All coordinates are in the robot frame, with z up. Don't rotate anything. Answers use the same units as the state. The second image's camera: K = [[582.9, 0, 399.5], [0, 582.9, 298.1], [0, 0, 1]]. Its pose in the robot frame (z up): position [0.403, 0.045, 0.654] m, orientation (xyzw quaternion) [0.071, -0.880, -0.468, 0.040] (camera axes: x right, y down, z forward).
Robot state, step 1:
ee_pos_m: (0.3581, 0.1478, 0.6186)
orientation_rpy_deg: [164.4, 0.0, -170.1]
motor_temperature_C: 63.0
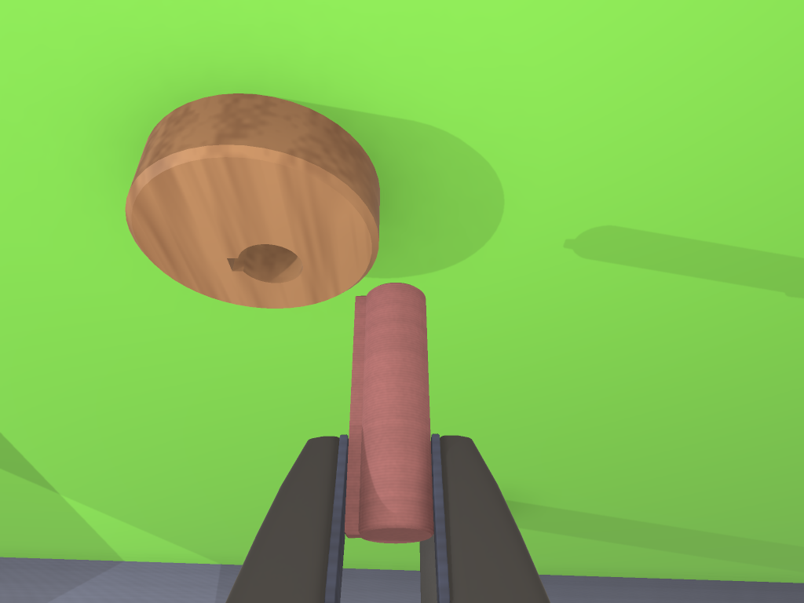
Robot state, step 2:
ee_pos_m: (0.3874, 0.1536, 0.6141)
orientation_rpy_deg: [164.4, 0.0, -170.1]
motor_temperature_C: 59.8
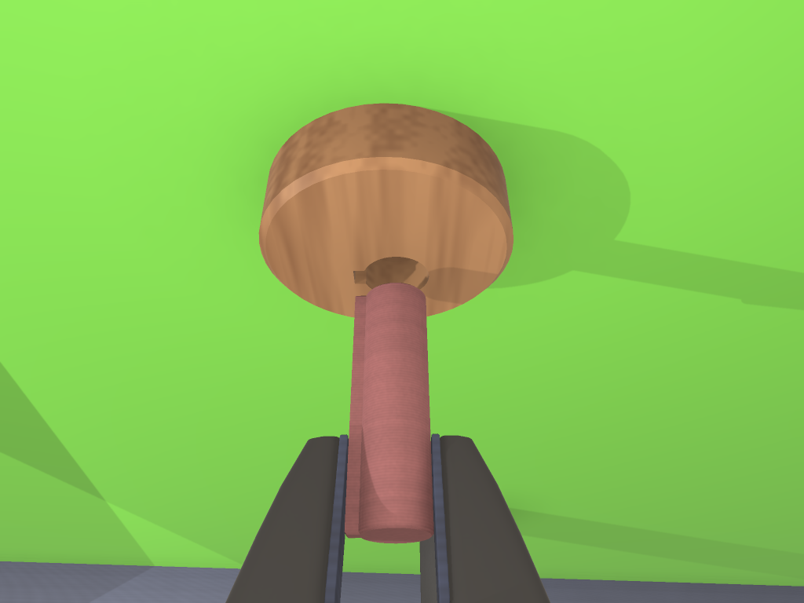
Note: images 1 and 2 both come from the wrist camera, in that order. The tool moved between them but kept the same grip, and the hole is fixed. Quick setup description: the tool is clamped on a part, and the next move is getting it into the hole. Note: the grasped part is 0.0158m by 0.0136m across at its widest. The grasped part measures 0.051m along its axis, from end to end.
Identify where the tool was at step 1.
(0.3581, 0.1478, 0.6186)
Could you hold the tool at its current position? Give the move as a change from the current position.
(0.0000, 0.0000, 0.0000)
